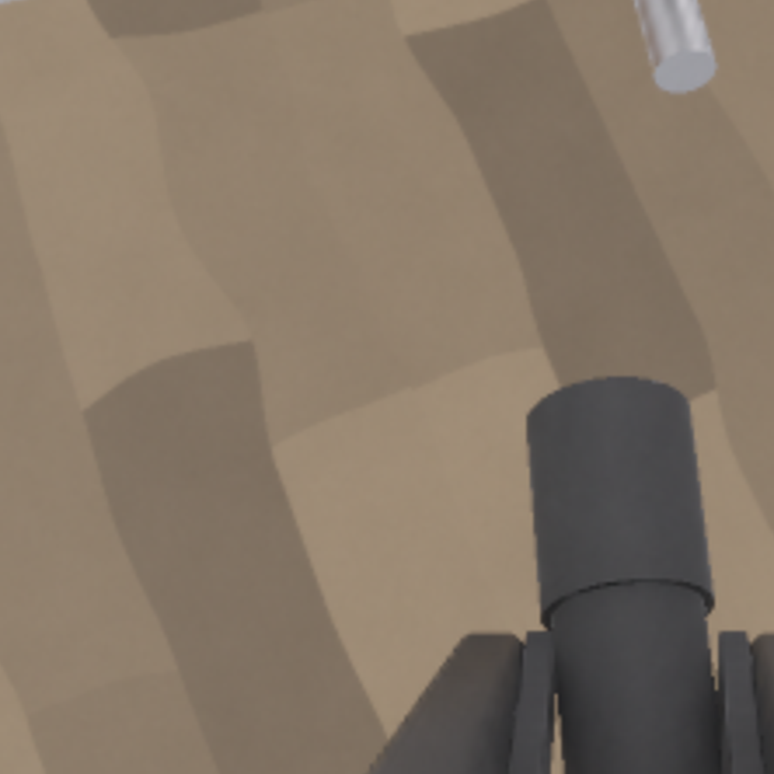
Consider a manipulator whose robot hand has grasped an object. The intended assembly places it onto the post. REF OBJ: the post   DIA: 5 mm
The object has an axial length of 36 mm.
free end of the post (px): [685, 71]
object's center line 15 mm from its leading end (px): [627, 608]
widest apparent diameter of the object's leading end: 164 px
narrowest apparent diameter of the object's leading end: 73 px
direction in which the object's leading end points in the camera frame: [-0.11, -0.84, 0.53]
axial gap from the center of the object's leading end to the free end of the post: 25.9 mm
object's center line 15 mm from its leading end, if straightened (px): [647, 598]
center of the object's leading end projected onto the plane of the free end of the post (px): [549, 141]
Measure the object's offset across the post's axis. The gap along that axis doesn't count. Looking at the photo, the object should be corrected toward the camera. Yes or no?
Yes
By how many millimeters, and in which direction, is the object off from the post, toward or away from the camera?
4.6 mm away from the camera
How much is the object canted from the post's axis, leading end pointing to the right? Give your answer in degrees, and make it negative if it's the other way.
6
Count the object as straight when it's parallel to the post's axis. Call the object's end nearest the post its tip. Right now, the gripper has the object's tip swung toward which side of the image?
Right
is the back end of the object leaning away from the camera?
yes
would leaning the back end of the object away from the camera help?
no
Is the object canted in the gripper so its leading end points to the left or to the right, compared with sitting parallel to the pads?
left
